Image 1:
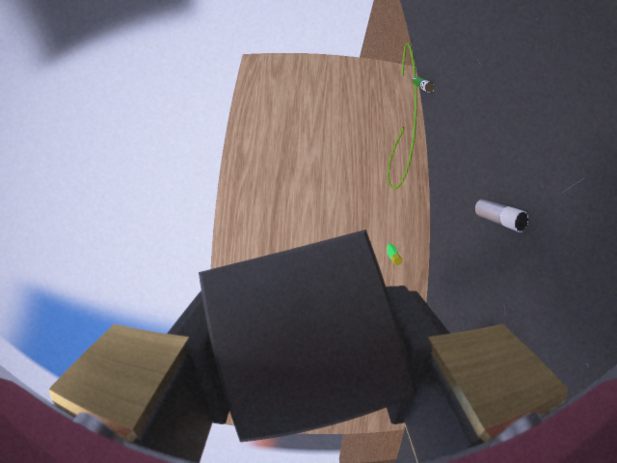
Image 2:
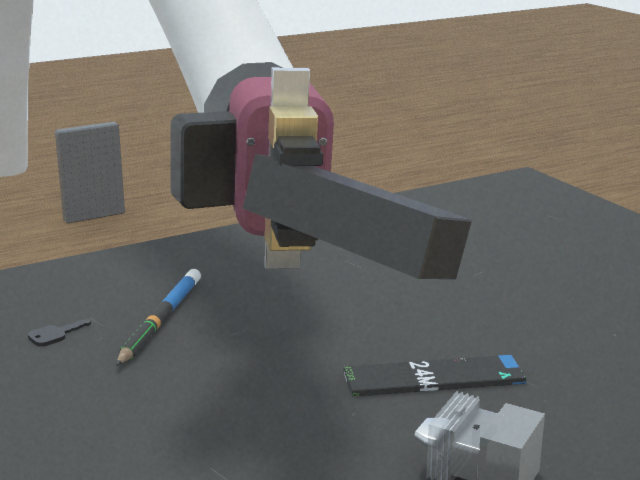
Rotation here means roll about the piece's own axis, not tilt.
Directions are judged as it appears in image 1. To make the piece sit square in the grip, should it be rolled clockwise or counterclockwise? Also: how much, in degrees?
15.3 degrees clockwise
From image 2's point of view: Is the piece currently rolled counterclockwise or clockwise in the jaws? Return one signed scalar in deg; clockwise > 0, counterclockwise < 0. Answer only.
15.3
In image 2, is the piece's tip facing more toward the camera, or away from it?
Toward
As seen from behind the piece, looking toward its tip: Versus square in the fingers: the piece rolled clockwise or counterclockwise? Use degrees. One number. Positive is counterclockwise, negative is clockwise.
15.3
